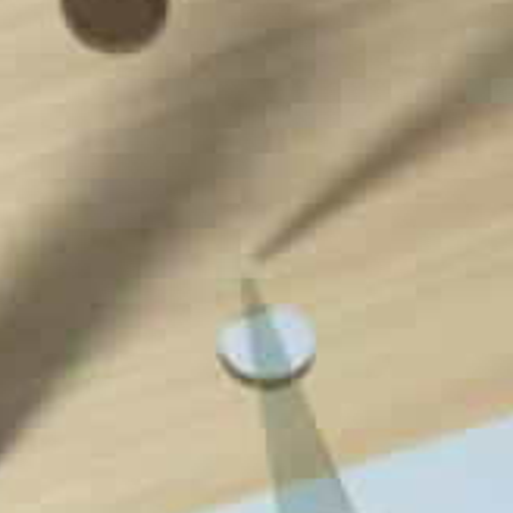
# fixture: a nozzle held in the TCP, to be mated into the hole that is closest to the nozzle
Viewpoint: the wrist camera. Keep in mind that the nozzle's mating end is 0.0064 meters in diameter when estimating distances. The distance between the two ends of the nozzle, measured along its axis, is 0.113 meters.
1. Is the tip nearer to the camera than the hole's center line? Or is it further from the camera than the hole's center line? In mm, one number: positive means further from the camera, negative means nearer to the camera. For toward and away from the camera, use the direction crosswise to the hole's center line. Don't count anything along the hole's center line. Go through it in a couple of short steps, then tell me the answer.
Tip at [246, 282], hole at [267, 348]
Gap along the axis ≈ 2.2 mm
Pushed straight in, it lands at [247, 270]
Its miss has a component of 77.6 px nearer to the camera
Scale that way ≈ 9.89 px/mm
Offset = 77.6 / 9.89 = 7.8 mm
Answer: -7.8
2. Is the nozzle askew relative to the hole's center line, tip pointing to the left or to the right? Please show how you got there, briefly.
Tip at [246, 282]
30 mm back along its center line: [304, 478]
If it were straight, that would be at [243, 467]
The difference has a component of 61.5 px to the right
At about 13.16 px/mm, that's 61.5 / 13.16 = 4.7 mm
Its tail end leans asin(4.7 / 30) = 9° that way, so its tip points to the left
Answer: left
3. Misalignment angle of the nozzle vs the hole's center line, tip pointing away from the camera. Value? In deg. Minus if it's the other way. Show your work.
If it were straight, the nozzle would be seen about 28° from end-on
It's seen about 31° from end-on
Its tail end leans 31 - 28 = 3° further from the camera, so its tip points nearer to the camera
Answer: -3
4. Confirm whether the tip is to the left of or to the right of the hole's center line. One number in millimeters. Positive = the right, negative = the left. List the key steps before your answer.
Tip at [246, 282], hole at [267, 348]
Gap along the axis ≈ 2.2 mm
Pushed straight in, it lands at [247, 270]
Its miss has a component of 21.0 px to the left
Scale that way ≈ 11.19 px/mm
Offset = 21.0 / 11.19 = 1.9 mm
Answer: -1.9
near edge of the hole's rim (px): [267, 305]
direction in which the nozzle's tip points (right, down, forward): [-0.19, -0.60, 0.78]
